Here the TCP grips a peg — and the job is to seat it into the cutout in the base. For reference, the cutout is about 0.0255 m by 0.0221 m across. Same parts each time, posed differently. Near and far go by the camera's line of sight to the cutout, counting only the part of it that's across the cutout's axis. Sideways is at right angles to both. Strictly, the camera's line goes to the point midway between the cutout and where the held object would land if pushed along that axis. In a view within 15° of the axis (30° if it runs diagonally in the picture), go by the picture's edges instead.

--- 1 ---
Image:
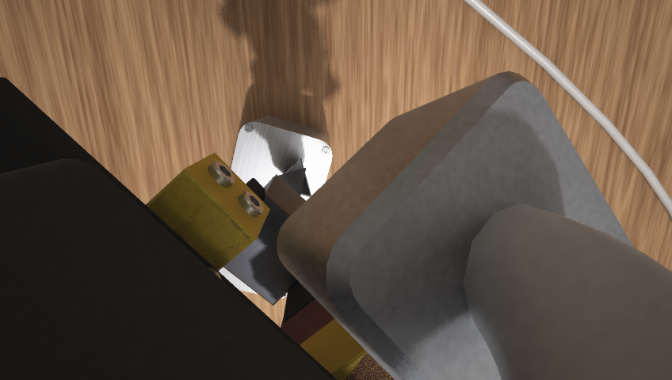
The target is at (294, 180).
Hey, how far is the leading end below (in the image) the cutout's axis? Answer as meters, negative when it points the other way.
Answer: -0.0026
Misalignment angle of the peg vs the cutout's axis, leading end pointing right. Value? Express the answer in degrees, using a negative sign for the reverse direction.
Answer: 0
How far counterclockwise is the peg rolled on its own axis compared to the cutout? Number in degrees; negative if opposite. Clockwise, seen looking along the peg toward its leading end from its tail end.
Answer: -28
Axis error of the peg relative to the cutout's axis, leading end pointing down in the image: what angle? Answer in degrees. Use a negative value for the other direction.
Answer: 0
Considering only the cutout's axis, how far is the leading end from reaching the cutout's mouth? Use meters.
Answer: Hard to tell from nearly end-on: roughly 0.0000 to 0.0170 m. A look from the side would help.

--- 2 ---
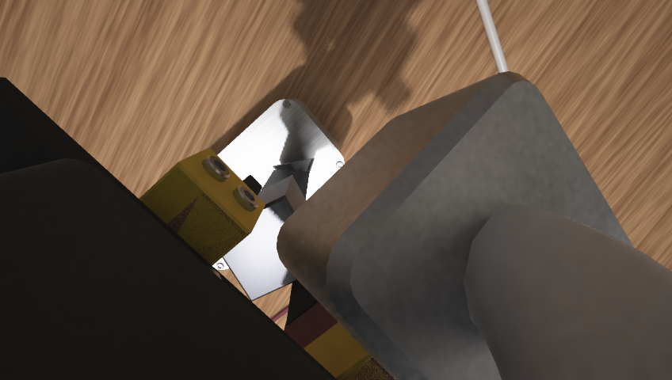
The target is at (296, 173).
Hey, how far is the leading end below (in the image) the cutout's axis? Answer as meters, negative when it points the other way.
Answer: 0.0018
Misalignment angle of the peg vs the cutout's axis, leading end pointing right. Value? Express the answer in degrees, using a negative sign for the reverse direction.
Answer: 0
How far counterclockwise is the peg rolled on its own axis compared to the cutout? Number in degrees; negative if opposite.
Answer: -14
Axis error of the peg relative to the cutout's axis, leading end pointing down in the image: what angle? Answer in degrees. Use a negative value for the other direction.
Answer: 0
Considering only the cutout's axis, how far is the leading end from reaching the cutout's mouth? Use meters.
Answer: Hard to tell from nearly end-on: roughly 0.0000 to 0.0150 m. A look from the side would help.

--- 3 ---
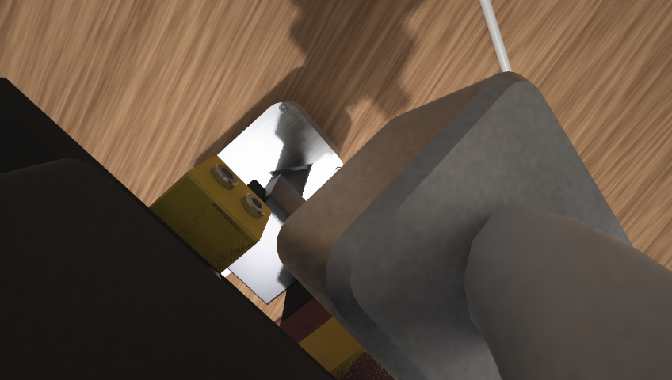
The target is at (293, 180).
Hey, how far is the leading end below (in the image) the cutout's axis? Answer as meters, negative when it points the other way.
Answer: 0.0006
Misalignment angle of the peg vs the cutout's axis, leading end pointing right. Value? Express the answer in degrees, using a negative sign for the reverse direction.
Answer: 0
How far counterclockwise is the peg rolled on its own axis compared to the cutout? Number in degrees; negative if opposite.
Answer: 0
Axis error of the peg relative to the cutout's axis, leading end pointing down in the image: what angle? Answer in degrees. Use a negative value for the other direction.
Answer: 0
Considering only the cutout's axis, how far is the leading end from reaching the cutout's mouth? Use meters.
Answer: Hard to tell from nearly end-on: roughly 0.0000 to 0.0060 m. A look from the side would help.

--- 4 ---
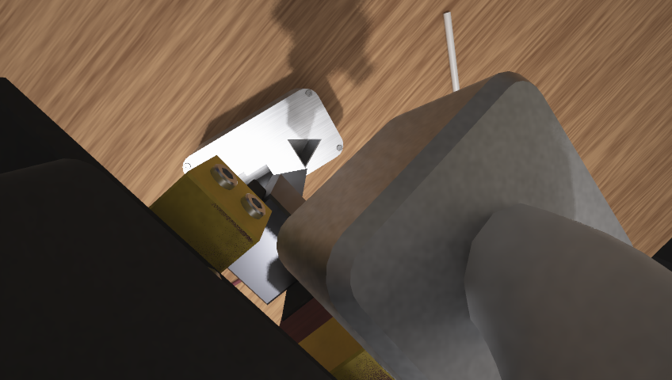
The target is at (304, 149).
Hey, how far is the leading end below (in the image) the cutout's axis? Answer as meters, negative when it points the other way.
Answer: 0.0077
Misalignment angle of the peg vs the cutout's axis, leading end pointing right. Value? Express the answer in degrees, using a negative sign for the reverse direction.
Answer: 10
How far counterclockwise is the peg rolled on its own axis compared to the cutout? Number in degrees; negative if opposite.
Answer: 11
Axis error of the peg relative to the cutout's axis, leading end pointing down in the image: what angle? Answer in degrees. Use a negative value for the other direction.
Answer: 1
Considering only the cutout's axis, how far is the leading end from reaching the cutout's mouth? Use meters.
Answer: Hard to tell from nearly end-on: roughly 0.0450 to 0.0730 m. A look from the side would help.

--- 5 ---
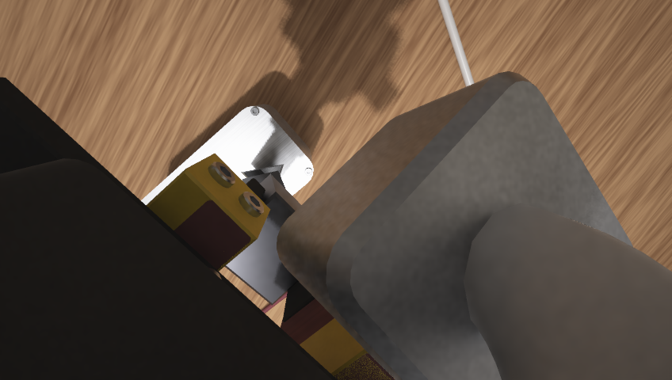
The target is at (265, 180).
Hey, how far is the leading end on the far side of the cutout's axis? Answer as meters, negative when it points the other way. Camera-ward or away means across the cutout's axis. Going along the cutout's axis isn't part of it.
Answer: -0.0006
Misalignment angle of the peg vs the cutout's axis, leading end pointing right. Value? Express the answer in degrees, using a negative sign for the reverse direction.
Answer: -7
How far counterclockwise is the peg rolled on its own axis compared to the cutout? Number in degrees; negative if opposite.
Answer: 1
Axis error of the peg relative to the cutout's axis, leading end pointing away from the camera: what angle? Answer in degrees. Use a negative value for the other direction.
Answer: 4
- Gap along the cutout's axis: 0.0133 m

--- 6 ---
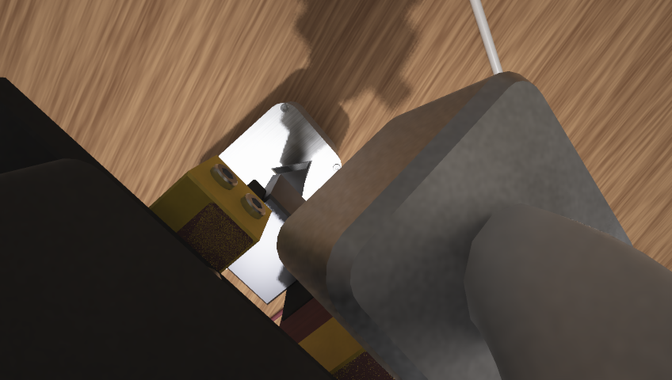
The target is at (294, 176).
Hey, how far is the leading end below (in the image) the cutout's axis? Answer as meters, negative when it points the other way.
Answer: 0.0000
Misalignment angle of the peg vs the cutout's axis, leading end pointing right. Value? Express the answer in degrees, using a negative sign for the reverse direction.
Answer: 0
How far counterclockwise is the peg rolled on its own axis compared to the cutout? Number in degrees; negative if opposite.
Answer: 0
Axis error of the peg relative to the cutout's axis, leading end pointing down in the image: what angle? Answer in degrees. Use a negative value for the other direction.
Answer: 0
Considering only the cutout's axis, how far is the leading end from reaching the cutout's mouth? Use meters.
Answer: Hard to tell from nearly end-on: roughly 0.0000 to 0.0190 m. A look from the side would help.

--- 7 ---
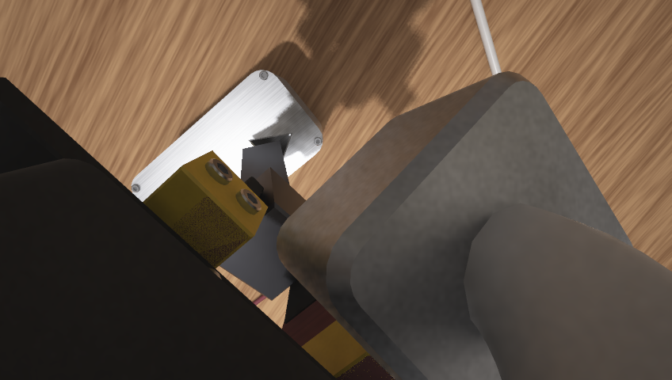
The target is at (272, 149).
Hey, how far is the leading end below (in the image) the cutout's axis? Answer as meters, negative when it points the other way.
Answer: 0.0011
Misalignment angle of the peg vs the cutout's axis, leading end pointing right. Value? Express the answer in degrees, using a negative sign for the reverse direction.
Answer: -10
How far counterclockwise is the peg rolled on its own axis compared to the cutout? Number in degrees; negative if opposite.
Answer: 2
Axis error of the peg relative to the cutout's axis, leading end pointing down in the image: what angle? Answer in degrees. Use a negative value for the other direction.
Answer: -11
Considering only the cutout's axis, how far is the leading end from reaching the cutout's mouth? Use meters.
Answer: Hard to tell from nearly end-on: roughly 0.0000 to 0.0170 m. A look from the side would help.

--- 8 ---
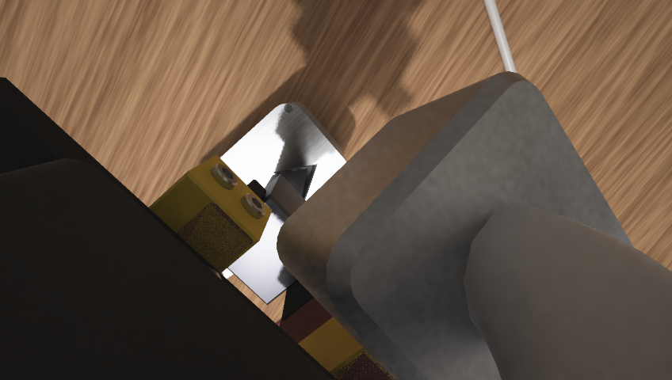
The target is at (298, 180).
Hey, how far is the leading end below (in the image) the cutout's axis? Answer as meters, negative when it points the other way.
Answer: 0.0001
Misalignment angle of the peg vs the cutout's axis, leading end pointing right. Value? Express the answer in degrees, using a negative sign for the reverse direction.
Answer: 0
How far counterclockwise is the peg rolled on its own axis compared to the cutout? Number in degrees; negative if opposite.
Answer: 0
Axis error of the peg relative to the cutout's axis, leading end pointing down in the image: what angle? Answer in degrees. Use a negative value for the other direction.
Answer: 0
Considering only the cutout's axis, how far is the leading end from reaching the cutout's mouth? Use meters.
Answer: Hard to tell from nearly end-on: roughly 0.0000 to 0.0060 m. A look from the side would help.
